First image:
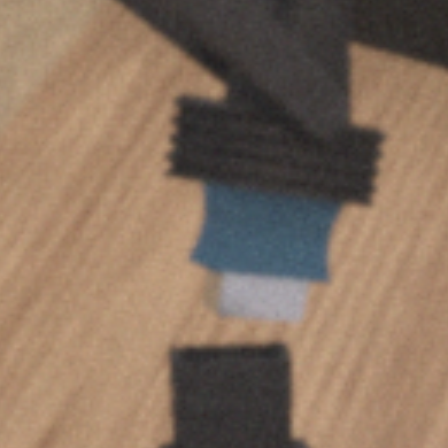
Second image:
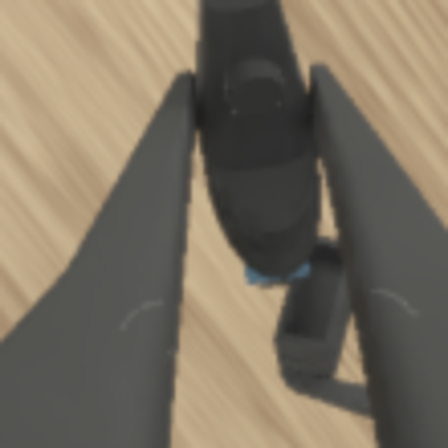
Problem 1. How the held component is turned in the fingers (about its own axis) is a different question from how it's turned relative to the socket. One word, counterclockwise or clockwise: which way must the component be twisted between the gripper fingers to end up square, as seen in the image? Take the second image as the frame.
clockwise

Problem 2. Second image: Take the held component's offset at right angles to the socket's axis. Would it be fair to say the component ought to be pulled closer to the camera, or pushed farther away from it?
pulled

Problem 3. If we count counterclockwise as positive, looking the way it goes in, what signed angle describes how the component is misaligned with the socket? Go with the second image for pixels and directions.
24°

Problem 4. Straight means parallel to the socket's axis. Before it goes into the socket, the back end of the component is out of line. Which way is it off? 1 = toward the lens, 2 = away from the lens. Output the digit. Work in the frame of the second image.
2

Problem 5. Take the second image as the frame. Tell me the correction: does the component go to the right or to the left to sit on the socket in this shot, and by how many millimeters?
To the right, 6.0 millimeters

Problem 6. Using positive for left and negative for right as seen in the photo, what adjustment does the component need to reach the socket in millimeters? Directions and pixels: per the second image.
-6.0 mm
